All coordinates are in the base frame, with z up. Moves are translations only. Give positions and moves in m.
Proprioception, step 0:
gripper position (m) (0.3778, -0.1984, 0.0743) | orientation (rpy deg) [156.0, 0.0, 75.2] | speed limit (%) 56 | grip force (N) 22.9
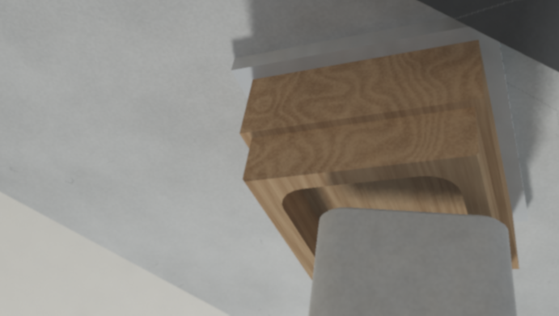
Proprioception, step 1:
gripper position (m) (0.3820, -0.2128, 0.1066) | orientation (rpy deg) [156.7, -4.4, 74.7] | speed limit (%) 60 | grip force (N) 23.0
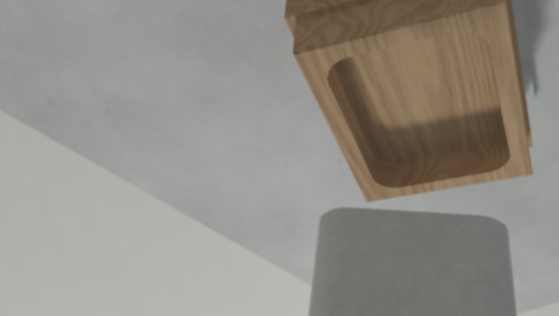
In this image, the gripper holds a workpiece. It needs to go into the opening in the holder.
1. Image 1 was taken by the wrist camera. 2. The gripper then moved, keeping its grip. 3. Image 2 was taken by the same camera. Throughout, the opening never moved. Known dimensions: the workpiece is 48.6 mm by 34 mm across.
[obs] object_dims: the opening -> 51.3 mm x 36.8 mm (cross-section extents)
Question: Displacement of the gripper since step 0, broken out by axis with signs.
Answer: (0.0042, -0.0144, 0.0323)
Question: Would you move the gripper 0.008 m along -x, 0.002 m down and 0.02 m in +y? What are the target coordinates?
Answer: (0.3740, -0.1928, 0.1046)
